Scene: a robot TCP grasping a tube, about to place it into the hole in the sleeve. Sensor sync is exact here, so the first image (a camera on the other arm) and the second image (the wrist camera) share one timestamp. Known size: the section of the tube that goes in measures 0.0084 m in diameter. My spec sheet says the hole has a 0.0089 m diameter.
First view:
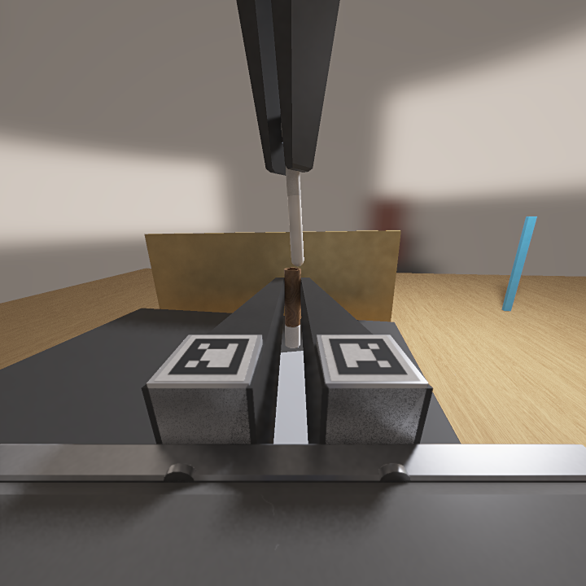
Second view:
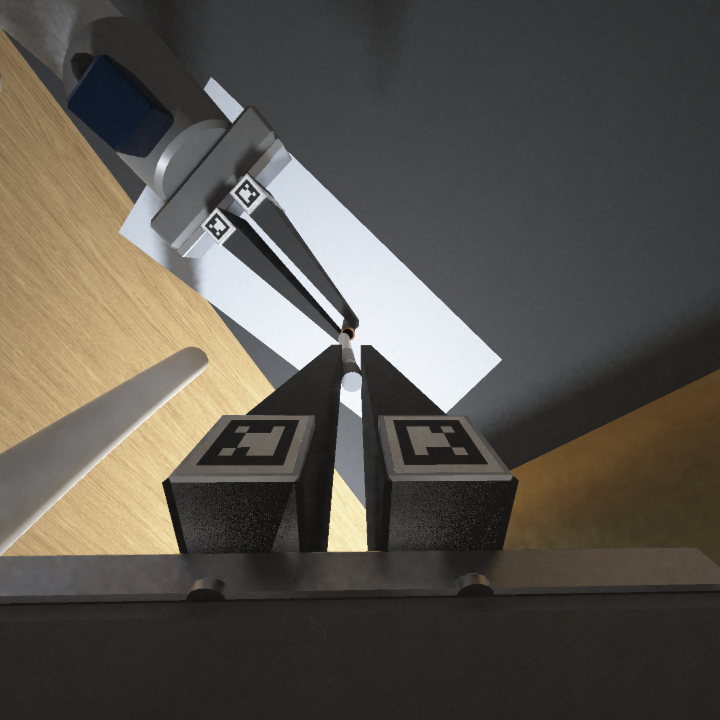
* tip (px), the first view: [297, 266]
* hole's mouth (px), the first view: [292, 269]
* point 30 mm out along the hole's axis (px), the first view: [292, 222]
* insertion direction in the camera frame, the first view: [0.00, 0.96, 0.29]
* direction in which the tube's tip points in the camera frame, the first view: [0.06, 0.97, 0.24]
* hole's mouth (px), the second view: [347, 334]
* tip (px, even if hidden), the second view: [343, 337]
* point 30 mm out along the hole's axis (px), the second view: [347, 344]
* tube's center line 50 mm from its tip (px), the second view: [347, 357]
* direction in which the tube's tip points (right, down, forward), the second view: [-0.11, -0.31, 0.94]
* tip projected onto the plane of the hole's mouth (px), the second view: [343, 336]
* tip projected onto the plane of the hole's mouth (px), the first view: [297, 269]
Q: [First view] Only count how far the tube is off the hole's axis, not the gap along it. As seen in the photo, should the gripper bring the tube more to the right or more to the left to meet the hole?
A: It should bring it more to the left.
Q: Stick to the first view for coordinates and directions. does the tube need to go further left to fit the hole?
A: yes
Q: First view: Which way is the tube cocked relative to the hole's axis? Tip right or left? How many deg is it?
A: right, 3 degrees
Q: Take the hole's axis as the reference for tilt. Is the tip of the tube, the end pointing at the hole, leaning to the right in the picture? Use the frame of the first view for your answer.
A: Yes
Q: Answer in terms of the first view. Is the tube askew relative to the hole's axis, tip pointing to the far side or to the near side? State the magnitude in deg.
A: near side, 3 degrees
